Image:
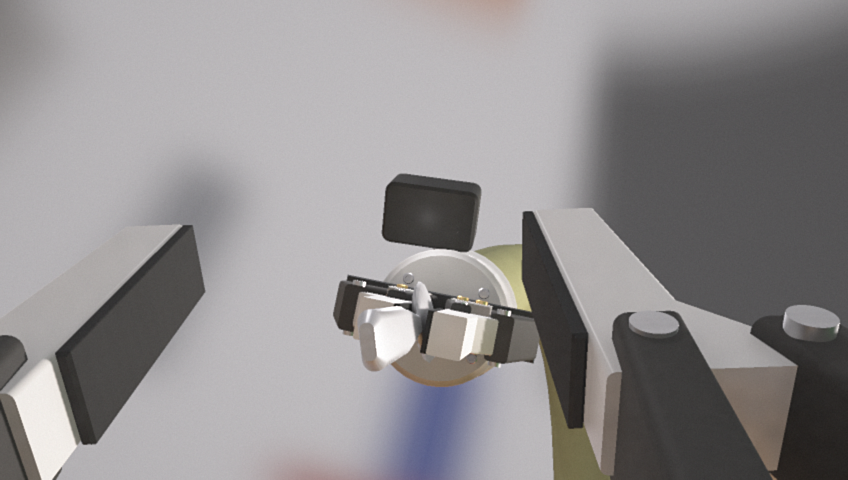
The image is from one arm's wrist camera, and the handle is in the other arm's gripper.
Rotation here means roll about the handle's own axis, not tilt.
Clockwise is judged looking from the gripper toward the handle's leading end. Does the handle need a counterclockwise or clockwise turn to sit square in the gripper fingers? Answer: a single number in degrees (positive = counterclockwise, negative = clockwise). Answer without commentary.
19
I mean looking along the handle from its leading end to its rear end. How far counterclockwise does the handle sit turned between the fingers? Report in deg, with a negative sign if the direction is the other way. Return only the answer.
19
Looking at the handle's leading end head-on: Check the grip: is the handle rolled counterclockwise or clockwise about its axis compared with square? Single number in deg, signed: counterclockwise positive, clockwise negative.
19
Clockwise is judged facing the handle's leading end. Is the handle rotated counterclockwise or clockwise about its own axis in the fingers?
counterclockwise
